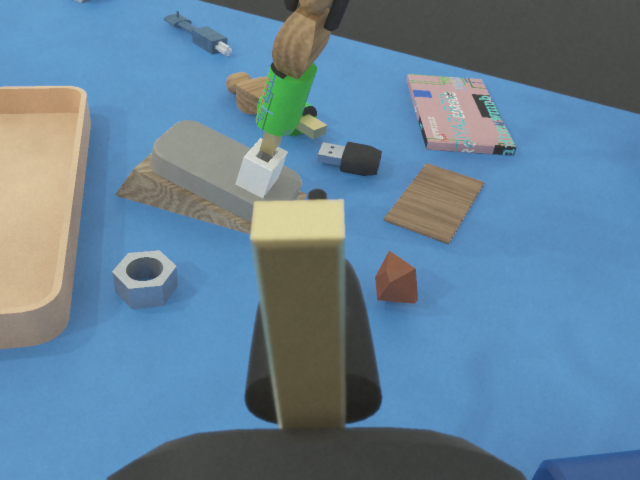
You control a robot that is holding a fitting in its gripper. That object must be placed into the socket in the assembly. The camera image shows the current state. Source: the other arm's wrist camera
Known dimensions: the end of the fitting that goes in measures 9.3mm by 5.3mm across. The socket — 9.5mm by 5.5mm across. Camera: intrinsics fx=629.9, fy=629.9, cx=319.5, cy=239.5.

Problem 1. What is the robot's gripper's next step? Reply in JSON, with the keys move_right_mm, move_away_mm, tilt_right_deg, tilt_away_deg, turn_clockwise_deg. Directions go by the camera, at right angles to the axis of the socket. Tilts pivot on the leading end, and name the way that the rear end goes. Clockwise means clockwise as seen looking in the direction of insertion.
{"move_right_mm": -0.3, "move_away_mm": -2.8, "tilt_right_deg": 1, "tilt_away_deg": 2, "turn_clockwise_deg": 0}
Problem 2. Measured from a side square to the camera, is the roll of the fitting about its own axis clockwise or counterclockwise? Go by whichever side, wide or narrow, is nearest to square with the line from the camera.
clockwise
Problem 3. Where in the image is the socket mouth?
[266, 153]
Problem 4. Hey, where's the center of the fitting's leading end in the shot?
[269, 147]
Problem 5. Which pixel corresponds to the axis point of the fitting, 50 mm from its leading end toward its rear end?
[303, 38]
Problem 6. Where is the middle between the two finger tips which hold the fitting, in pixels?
[309, 19]
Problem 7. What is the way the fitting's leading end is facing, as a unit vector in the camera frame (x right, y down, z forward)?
[-0.29, 0.67, 0.68]
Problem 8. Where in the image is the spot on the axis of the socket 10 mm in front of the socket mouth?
[273, 134]
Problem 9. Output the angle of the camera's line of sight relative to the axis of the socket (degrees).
55°
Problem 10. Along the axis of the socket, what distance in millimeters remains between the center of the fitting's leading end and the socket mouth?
2 mm
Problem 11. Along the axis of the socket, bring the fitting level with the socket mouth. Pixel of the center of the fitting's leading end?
[268, 150]
